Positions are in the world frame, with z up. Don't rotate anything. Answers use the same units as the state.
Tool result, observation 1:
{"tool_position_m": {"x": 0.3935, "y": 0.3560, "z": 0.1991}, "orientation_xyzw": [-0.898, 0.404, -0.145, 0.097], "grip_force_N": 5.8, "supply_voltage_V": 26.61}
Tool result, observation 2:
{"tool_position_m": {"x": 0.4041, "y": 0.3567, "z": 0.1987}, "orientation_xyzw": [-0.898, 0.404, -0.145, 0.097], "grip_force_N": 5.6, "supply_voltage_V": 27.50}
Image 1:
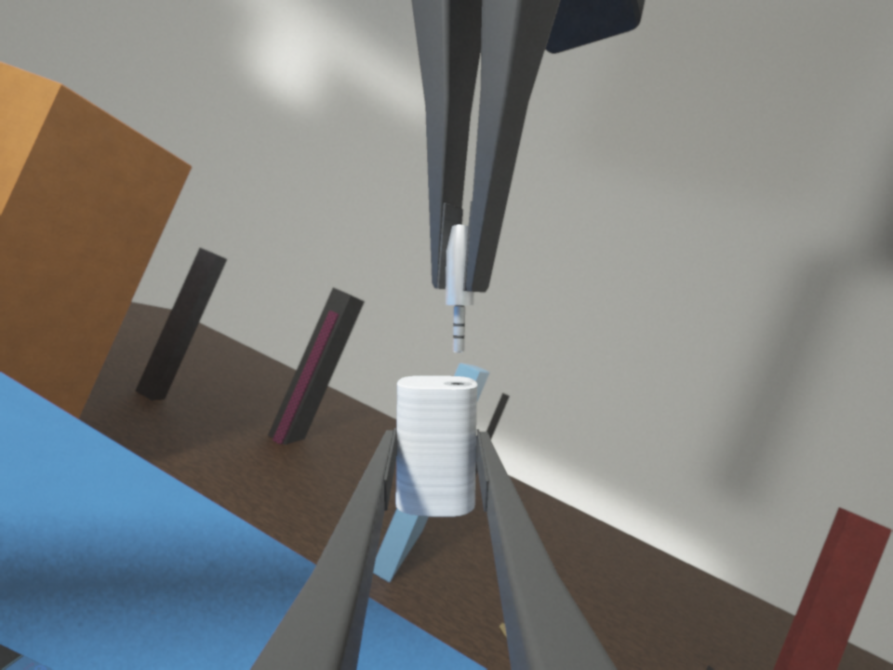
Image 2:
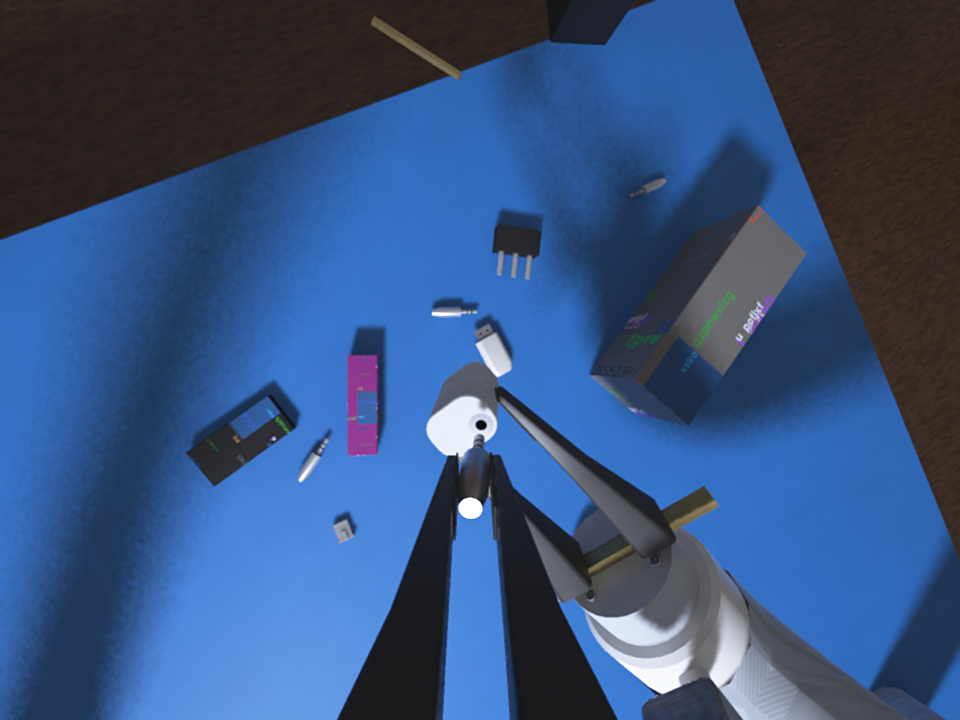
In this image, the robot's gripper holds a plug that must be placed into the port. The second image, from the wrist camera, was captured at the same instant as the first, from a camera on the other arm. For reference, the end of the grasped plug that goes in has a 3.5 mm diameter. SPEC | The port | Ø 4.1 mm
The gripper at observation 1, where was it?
{"x": 0.3935, "y": 0.3560, "z": 0.1991}

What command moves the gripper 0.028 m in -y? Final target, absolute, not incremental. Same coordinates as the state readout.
{"x": 0.4041, "y": 0.3287, "z": 0.1987}
